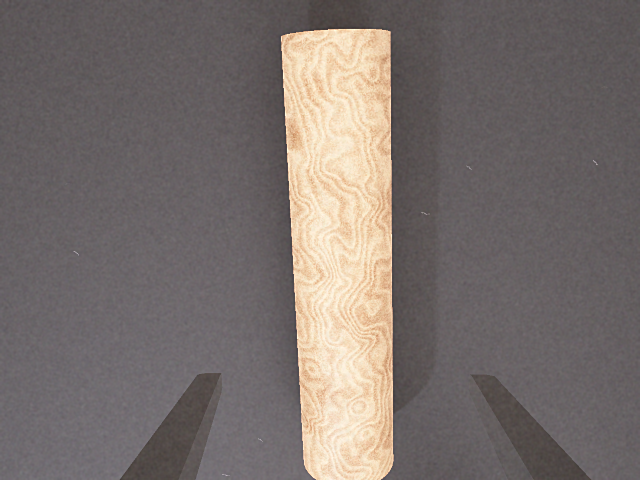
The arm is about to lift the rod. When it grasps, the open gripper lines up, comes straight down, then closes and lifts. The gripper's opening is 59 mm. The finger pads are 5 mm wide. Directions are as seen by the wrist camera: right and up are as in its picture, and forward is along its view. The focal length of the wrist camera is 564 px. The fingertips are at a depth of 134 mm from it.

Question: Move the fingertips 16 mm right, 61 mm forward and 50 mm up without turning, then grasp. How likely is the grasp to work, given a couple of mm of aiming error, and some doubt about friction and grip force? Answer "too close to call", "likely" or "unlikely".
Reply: unlikely

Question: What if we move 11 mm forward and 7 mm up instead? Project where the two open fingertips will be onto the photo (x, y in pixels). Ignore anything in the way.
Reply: (229, 340) and (457, 342)

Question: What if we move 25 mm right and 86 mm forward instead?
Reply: (323, 325) and (474, 326)
